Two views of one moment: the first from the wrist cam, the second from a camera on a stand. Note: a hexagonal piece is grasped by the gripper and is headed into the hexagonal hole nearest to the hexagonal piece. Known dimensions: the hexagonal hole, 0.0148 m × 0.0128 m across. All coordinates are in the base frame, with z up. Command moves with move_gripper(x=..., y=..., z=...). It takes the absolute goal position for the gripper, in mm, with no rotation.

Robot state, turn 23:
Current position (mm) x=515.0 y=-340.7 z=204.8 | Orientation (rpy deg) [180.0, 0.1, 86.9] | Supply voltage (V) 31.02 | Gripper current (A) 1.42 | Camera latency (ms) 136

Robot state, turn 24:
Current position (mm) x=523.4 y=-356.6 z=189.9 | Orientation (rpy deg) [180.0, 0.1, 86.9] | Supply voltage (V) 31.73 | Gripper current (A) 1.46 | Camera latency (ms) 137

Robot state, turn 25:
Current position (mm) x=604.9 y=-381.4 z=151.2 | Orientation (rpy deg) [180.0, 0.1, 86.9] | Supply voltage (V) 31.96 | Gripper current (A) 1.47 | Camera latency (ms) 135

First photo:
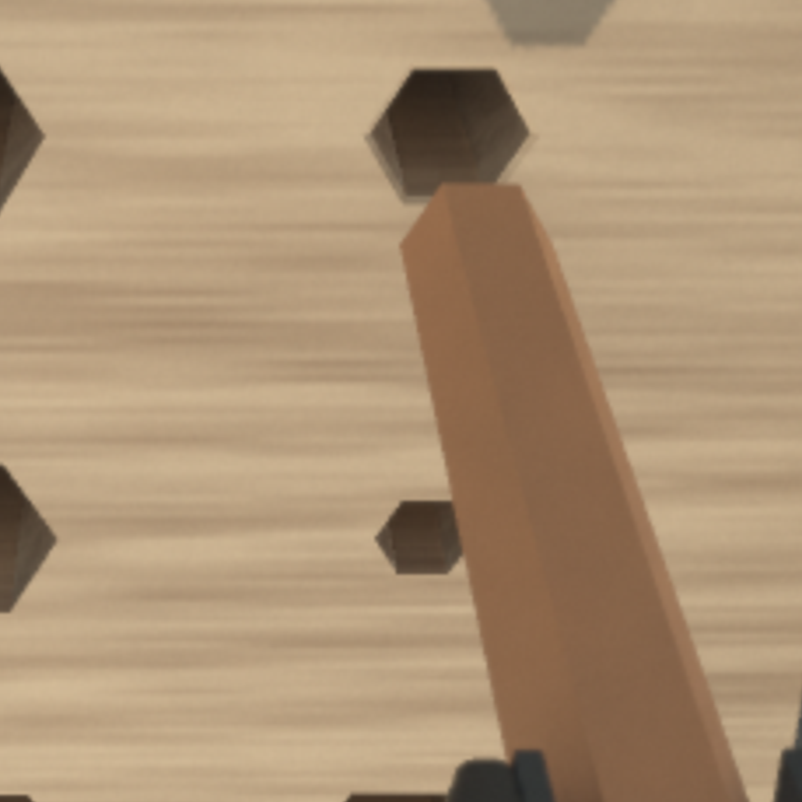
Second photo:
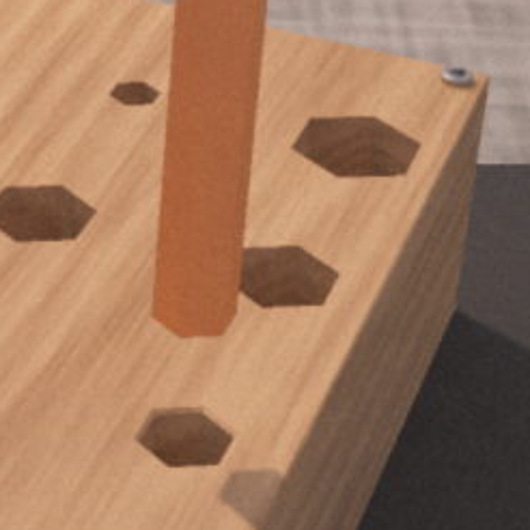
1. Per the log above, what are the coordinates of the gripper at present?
x=604.9 y=-381.4 z=151.2

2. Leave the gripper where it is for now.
move_gripper(x=604.9, y=-381.4, z=151.2)

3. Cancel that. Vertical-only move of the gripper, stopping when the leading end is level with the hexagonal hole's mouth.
move_gripper(x=604.9, y=-381.4, z=129.5)

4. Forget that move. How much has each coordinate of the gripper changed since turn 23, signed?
x=89.9 y=-40.7 z=-53.6
